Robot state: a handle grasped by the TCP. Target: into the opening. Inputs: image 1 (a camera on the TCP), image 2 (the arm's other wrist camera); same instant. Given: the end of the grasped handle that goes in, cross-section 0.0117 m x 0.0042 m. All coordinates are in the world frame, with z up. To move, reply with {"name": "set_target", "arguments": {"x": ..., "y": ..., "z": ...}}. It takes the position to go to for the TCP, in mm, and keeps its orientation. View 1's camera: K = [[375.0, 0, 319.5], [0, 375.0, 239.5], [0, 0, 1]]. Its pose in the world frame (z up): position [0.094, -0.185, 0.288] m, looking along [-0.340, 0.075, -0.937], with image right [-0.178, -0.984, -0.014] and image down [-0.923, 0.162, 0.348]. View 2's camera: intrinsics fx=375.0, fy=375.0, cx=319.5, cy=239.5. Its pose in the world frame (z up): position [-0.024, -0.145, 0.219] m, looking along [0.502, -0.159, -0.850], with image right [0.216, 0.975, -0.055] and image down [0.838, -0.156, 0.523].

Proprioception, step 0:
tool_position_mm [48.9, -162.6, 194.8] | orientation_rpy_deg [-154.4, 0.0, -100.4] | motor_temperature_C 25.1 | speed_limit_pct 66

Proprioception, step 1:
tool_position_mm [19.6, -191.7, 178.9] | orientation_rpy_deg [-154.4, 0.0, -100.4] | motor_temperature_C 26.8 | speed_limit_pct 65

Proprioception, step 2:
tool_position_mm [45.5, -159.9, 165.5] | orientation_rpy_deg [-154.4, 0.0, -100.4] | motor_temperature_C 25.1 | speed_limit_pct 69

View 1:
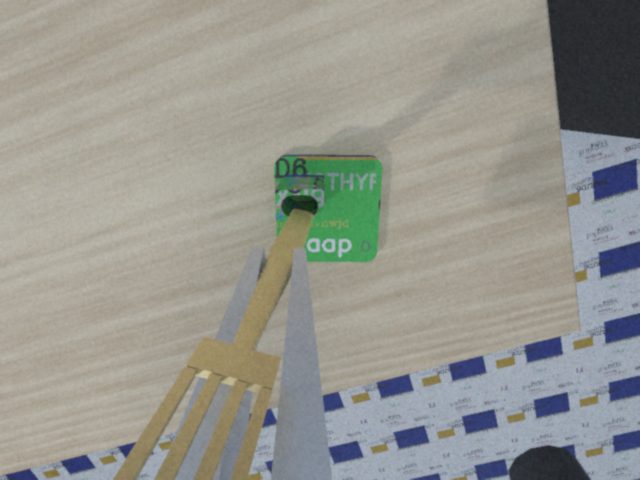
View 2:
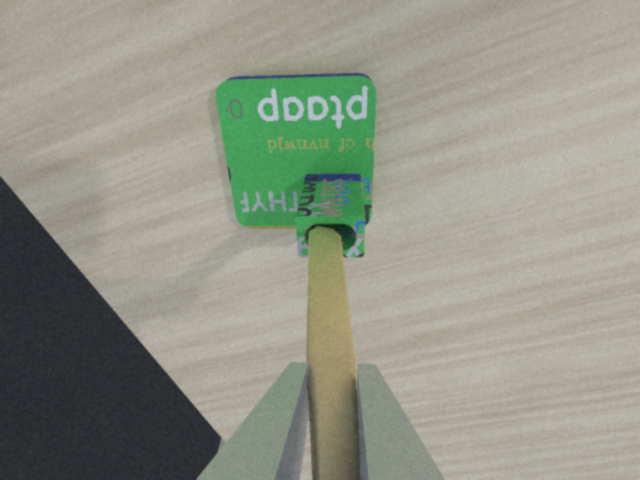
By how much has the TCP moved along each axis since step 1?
[25.9, 31.8, -13.4]

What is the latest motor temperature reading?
25.1 C

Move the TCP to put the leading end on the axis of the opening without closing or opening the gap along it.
{"name": "set_target", "arguments": {"x": 49.1, "y": -158.6, "z": 165.5}}
